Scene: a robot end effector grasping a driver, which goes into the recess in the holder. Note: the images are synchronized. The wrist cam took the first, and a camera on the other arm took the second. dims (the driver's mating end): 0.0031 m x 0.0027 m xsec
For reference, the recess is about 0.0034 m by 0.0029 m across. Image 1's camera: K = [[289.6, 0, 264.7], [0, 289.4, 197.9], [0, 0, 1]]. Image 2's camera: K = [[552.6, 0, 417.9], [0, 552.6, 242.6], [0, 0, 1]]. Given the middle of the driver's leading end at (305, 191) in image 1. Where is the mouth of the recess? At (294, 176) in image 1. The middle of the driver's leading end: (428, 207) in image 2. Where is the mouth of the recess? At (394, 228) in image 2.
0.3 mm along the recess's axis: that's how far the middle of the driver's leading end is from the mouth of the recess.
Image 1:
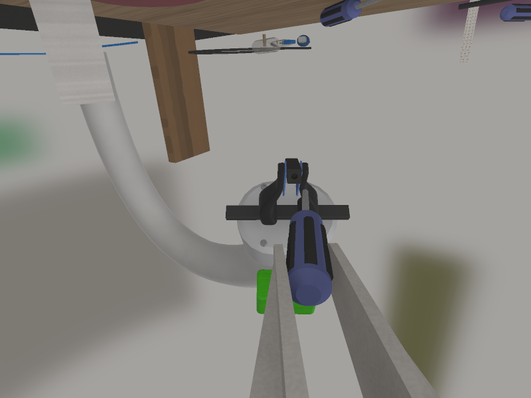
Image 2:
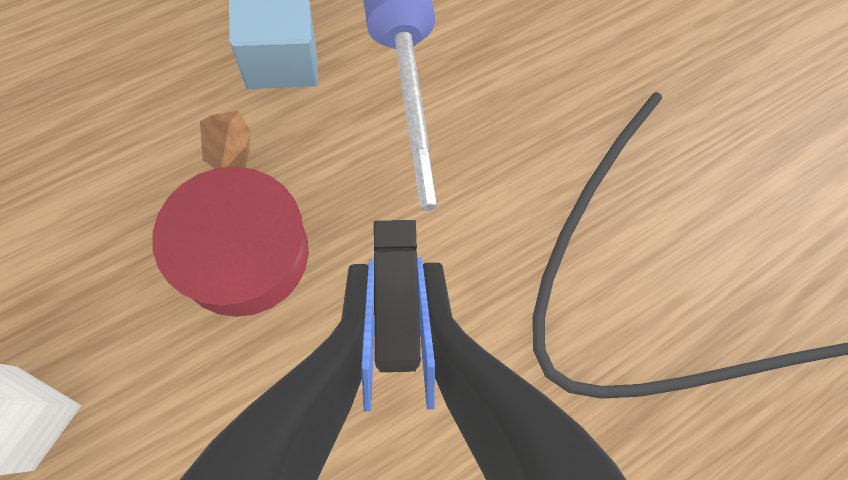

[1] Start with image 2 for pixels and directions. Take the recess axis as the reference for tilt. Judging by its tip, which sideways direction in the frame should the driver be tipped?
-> Left

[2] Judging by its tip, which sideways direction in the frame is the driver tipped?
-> Right

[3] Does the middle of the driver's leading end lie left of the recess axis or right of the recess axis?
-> Right

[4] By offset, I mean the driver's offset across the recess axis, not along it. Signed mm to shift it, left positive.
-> 5.8 mm

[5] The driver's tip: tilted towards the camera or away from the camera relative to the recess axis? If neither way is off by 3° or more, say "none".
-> none

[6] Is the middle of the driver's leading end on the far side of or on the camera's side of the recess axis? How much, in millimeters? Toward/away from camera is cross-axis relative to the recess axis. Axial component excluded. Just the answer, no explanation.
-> Camera's side, 7.7 mm

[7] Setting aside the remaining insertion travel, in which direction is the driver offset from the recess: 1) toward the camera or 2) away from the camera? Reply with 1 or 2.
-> 1

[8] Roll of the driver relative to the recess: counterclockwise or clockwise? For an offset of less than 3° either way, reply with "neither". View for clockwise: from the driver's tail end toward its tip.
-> Clockwise
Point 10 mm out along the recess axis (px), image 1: (296, 182)
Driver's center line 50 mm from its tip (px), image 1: (306, 242)
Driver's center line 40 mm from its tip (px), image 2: (399, 9)
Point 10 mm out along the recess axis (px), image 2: (393, 177)
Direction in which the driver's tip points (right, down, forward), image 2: [0.13, 0.93, -0.33]
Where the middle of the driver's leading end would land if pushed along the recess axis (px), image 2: (429, 209)
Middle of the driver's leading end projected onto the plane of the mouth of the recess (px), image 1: (305, 191)

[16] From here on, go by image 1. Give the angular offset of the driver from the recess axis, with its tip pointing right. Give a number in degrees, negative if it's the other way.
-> +6

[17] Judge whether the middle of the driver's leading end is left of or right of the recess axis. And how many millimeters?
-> Right, 2.9 mm

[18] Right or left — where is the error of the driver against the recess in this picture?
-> Right
